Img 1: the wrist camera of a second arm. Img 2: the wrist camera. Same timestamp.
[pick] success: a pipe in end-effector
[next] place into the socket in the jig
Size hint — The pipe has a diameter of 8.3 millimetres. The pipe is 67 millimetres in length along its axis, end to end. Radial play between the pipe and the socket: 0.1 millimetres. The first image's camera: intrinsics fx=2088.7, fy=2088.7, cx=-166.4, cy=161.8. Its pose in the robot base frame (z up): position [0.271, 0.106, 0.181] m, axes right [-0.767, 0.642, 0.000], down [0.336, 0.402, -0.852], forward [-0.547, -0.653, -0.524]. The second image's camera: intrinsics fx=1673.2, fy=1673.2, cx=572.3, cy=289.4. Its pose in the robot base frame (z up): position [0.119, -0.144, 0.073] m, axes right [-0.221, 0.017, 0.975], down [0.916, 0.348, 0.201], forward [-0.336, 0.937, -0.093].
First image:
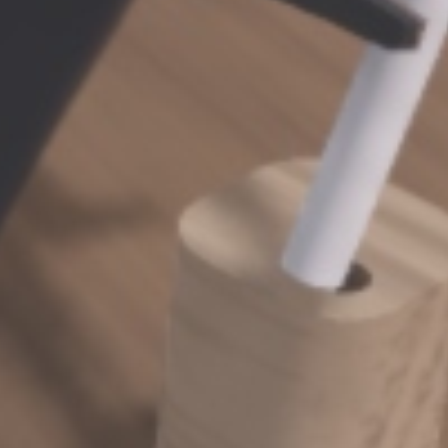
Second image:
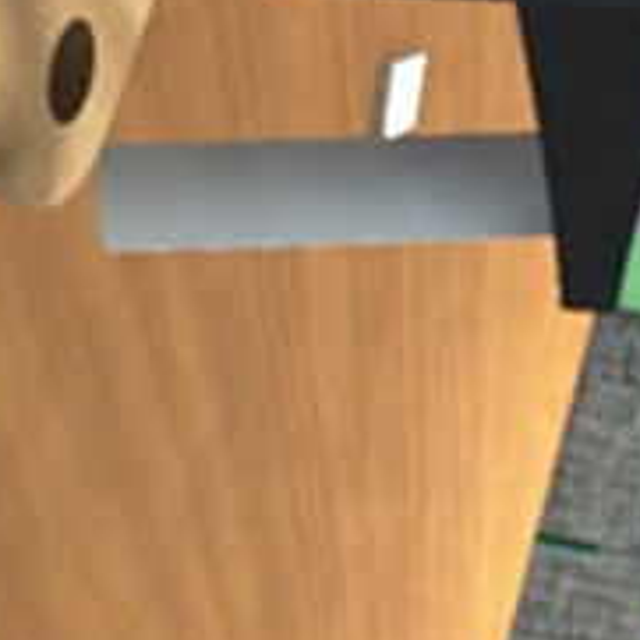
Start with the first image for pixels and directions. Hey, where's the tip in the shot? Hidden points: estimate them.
[311, 271]
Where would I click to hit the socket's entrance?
[339, 275]
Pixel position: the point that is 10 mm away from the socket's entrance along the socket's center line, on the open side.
[349, 213]
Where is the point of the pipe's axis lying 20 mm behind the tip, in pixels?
[366, 137]
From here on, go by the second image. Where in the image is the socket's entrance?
[72, 72]
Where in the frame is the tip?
[107, 197]
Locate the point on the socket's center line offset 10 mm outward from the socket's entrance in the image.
[195, 96]
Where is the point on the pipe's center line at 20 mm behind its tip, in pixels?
[370, 189]
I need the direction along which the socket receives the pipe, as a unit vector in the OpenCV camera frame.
[-0.98, -0.20, 0.09]
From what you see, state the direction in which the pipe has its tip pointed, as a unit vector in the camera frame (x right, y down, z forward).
[-1.00, 0.04, -0.07]
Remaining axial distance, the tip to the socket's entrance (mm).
5.4 mm
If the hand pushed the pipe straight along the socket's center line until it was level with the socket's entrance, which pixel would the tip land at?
[40, 184]
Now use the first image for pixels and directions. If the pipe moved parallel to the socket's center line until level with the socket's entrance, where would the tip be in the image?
[306, 305]
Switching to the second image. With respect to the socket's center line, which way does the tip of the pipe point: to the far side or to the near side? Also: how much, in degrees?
10 deg to the near side
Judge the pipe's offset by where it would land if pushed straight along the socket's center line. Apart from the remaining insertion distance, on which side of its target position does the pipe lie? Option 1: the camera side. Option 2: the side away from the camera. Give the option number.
1
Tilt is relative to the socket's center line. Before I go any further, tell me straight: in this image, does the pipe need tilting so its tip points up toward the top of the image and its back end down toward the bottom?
Yes
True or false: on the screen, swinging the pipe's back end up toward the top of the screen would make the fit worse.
True
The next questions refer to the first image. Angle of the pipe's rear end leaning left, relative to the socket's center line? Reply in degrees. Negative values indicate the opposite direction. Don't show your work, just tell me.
-13
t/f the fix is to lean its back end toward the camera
true
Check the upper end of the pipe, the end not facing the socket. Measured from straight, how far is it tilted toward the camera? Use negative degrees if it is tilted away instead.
-11°
